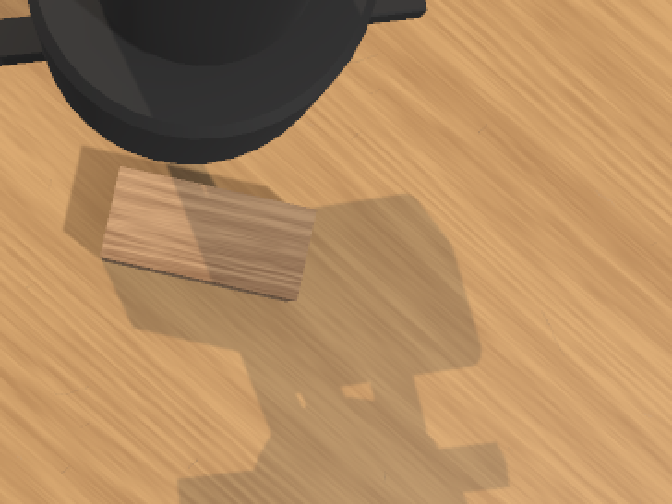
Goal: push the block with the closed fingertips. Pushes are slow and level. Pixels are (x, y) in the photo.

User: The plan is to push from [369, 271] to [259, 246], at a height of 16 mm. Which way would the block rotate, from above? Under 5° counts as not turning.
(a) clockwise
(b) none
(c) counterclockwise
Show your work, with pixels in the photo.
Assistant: In the photo, it goes mostly left.
The center of mass is at [205, 236].
The push's line passes through the center of mass.
Pushing left, through the center of mass, slides it with almost no turn.
Answer: b
